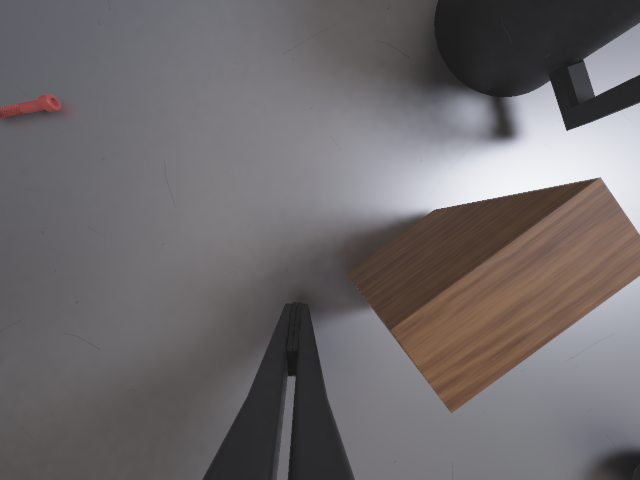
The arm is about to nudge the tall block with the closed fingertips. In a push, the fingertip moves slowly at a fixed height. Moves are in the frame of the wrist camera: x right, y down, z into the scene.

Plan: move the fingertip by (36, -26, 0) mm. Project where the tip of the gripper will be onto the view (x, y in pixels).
(367, 262)

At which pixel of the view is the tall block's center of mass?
(439, 270)

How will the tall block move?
It slides, and turns clockwise by about 15° (seen from above).
